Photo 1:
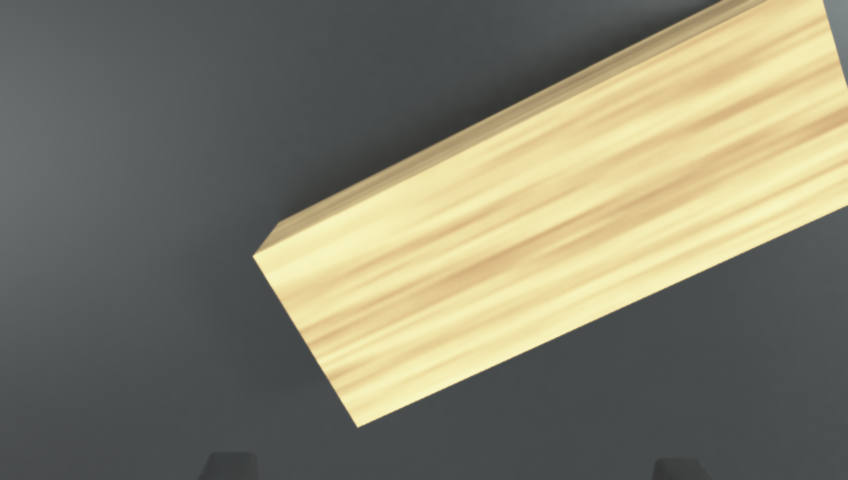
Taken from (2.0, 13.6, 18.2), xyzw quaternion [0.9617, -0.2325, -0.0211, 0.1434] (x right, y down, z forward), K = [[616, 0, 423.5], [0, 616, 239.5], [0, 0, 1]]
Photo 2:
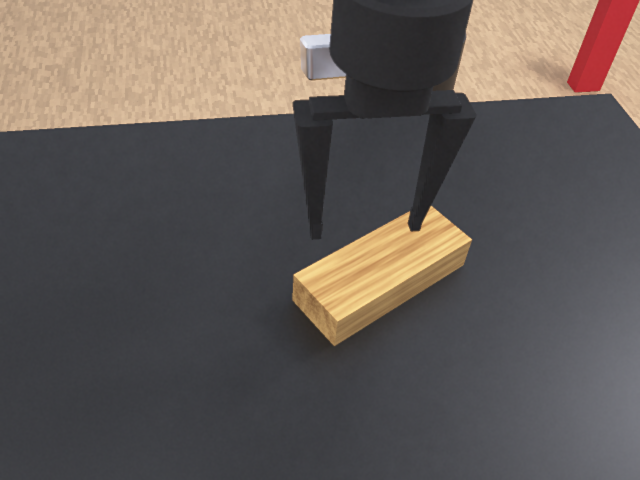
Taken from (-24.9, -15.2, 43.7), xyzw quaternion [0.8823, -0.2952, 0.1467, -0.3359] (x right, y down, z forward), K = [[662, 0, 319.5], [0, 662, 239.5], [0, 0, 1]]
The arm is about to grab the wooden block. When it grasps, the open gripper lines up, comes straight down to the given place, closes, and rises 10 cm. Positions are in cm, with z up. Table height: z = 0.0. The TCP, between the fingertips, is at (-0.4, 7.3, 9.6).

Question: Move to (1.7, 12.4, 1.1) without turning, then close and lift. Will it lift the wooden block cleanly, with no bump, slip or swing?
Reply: No.

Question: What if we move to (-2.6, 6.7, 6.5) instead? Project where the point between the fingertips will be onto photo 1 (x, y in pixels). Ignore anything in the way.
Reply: (365, 447)
